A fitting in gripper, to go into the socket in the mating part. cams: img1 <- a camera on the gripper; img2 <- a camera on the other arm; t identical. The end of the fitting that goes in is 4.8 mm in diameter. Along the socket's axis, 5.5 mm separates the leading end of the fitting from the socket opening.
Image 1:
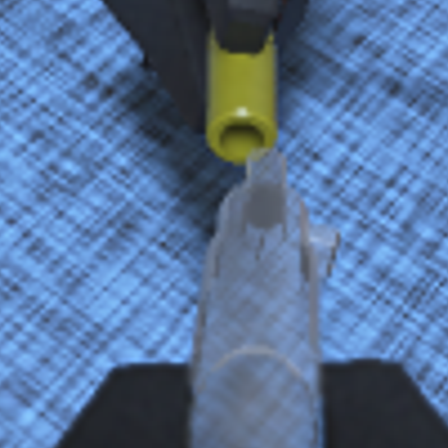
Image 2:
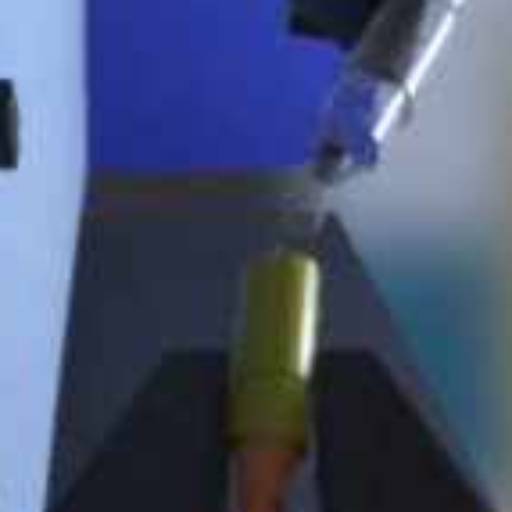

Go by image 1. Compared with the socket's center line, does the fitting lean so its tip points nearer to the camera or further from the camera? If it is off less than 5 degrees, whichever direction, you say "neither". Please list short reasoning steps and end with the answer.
If it were straight, the fitting would be seen about 43° from end-on
It's seen about 23° from end-on
Its rear end leans 43 - 23 = 20° nearer to the camera, so its tip points further from the camera
Answer: Further
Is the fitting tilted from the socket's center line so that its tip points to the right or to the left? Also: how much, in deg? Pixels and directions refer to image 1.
Right, 2 degrees
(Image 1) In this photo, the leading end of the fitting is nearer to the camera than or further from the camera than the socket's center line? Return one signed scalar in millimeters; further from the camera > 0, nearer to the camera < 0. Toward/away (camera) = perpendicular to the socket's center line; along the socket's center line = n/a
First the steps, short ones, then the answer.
Image 1: tip at (266, 165), socket at (241, 139)
Image 2: tip at (297, 220), socket at (281, 270)
Let g be the gap along the axis, d the offset away from image 1's camera, and s the offset to the right in image 1
s ≈ 2.9 mm
In image 1 it looks 3.0 mm out along the axis: 0.66 g + 0.75 d - 0.01 s = 3.0
In image 2 it looks 1.4 mm across the axis (right is positive): -0.98 d + 0.2 s = 1.4
Solving: g = 5.5 mm, d = -0.8 mm
Answer: -0.8
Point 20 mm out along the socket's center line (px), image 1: (241, 260)
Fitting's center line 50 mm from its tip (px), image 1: (254, 392)
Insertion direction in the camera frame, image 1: [0.00, -0.62, 0.79]
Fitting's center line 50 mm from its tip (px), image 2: (420, 16)
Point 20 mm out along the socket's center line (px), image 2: (291, 148)
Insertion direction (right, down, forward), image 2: [-0.06, 0.69, -0.72]
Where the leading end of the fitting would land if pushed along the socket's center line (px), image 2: (295, 257)
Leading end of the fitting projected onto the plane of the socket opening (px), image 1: (265, 134)
